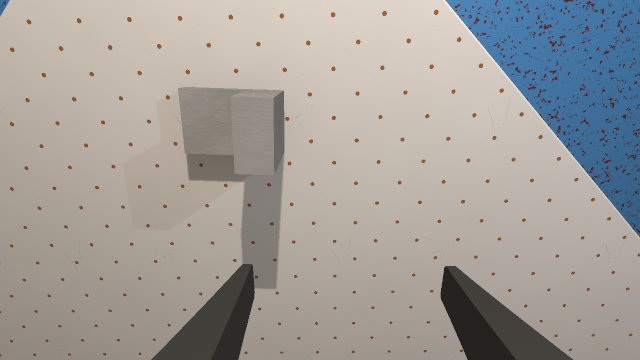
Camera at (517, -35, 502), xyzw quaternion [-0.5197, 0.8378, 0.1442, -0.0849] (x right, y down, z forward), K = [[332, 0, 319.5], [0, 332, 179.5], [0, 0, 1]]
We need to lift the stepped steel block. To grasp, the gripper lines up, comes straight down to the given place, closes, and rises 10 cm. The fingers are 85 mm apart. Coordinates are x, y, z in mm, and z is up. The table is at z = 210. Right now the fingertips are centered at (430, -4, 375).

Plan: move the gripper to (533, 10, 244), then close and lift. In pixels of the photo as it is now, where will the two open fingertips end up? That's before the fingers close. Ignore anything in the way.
(201, 72) and (316, 72)

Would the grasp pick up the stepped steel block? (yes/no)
no

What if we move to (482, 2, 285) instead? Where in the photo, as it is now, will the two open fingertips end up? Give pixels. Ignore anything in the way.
(232, 140) and (360, 141)

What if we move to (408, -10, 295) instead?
(299, 228) and (421, 229)

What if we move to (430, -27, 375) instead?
(298, 259) and (491, 261)

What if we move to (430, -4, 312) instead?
(273, 217) and (408, 218)

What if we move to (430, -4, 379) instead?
(252, 283) and (444, 285)

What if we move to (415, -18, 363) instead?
(298, 275) and (470, 277)

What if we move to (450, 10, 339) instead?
(226, 219) and (382, 220)
